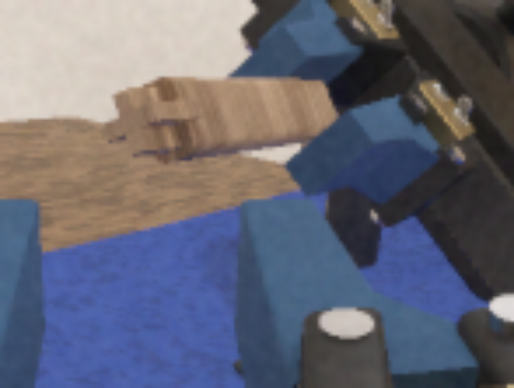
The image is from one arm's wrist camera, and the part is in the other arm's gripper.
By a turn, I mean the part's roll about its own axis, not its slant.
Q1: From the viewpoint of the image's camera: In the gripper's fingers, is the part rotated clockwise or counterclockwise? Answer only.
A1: clockwise

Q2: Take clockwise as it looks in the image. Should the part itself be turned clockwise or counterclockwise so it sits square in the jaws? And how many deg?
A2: counterclockwise, 16 deg

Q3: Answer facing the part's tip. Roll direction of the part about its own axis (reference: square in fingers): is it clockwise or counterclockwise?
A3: clockwise
